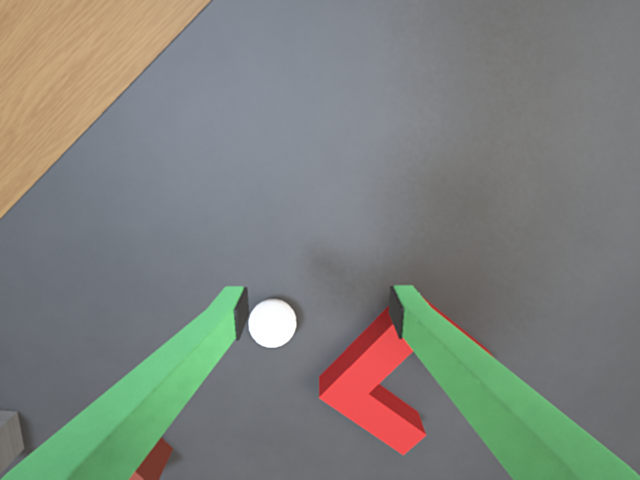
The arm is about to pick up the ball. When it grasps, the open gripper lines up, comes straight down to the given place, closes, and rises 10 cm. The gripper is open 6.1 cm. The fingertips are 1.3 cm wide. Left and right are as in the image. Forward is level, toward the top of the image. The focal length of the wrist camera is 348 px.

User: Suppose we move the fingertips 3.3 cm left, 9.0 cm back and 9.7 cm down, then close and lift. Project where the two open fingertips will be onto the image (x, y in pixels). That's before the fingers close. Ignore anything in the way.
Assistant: (237, 348) and (315, 347)

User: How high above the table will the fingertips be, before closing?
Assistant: 2.7 cm

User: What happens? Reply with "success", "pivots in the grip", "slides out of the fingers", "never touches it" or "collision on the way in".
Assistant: slides out of the fingers
